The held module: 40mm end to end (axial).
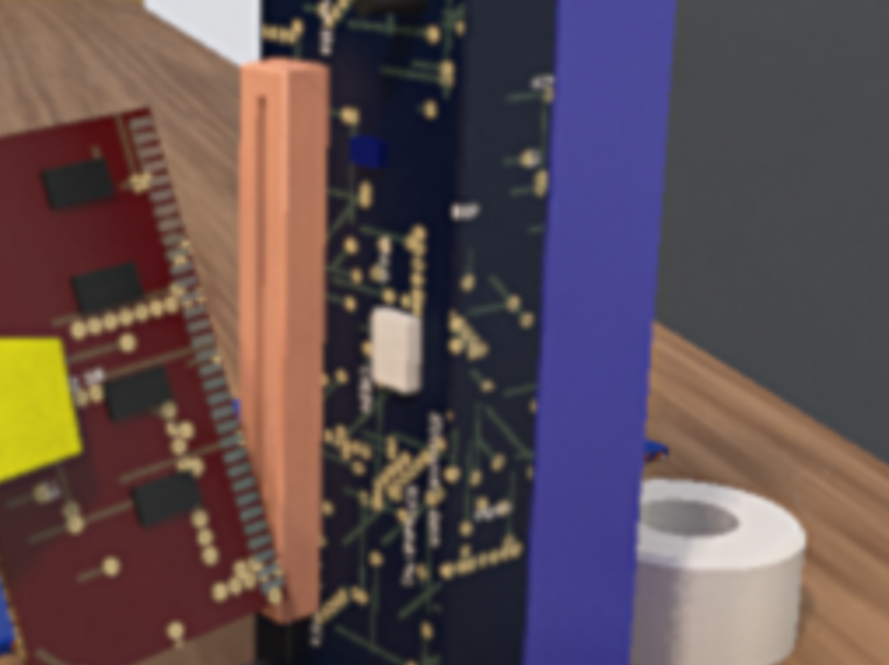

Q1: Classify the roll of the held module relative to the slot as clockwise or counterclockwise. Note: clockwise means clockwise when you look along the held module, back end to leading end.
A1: Counterclockwise

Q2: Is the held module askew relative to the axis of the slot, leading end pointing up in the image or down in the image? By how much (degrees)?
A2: 5 deg up

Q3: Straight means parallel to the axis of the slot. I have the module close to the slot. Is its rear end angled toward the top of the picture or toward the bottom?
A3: Bottom

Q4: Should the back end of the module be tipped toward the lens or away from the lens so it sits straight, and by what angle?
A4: Away from the lens, 2°

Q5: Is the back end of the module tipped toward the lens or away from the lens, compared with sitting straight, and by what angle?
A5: Toward the lens, 2°

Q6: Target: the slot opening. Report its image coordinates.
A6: x=259, y=350

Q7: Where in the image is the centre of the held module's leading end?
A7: x=217, y=353

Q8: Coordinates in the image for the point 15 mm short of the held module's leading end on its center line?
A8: x=127, y=381

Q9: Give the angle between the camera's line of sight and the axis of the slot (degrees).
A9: 55

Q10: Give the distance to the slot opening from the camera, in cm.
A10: 23.8 cm

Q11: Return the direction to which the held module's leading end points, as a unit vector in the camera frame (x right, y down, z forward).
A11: [0.77, -0.23, 0.59]

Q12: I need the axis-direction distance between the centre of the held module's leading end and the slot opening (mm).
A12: 6.2

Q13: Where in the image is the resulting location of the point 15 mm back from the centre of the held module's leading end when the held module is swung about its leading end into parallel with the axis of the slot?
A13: x=123, y=372

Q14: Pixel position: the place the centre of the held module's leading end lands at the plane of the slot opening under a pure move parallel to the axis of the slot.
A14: x=253, y=345
